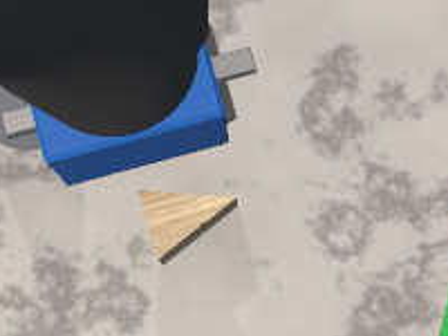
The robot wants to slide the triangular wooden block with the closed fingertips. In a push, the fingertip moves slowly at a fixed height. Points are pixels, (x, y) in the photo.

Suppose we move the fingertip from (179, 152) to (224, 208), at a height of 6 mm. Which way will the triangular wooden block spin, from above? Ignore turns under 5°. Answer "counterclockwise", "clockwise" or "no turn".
clockwise
